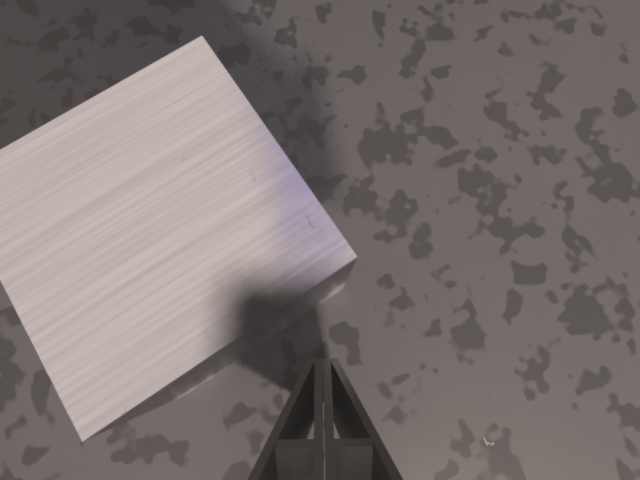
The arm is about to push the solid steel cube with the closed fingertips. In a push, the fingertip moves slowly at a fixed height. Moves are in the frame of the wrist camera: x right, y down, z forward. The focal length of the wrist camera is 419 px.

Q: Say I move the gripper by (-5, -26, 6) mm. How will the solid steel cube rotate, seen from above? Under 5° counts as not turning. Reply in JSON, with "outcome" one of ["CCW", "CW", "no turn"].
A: {"outcome": "CCW"}
